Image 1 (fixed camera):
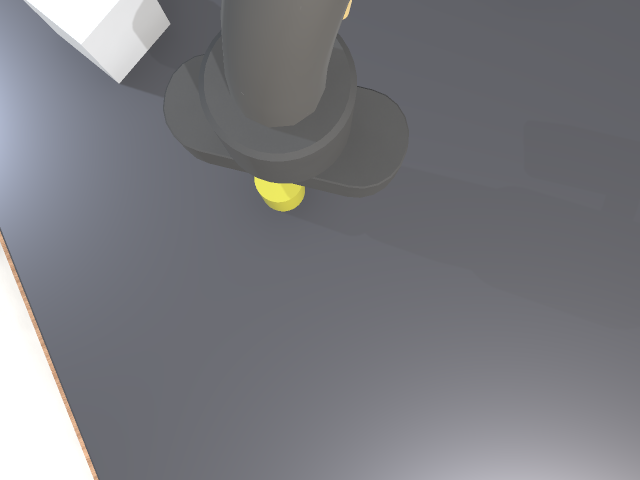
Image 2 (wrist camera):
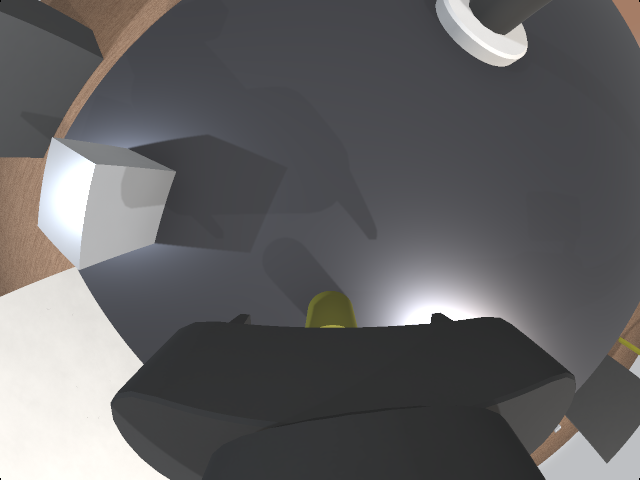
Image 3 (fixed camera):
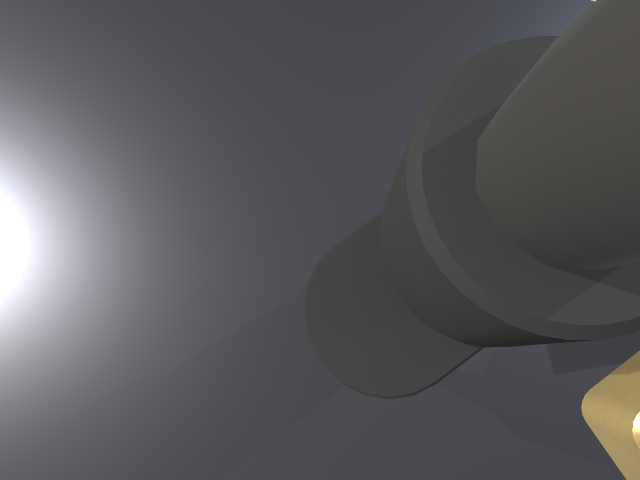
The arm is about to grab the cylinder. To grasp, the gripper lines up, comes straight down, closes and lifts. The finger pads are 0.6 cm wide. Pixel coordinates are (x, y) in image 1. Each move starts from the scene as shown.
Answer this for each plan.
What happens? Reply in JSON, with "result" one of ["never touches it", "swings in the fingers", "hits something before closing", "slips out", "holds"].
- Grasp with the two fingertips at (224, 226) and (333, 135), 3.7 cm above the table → {"result": "holds"}
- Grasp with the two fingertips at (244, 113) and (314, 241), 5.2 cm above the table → {"result": "never touches it"}
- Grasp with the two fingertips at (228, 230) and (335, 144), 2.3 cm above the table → {"result": "holds"}
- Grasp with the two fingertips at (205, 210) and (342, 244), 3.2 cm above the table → {"result": "never touches it"}
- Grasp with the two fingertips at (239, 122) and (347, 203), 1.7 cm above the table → {"result": "slips out"}
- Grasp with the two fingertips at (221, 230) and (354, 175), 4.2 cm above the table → {"result": "slips out"}
